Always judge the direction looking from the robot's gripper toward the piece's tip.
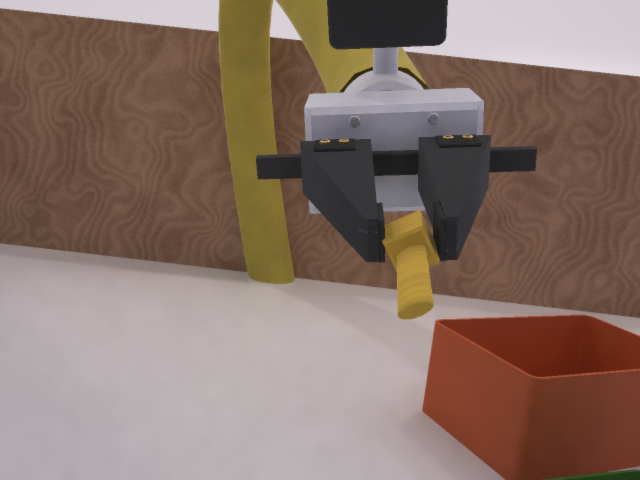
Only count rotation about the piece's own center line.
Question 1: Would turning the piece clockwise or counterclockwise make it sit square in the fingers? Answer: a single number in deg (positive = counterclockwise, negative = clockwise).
24
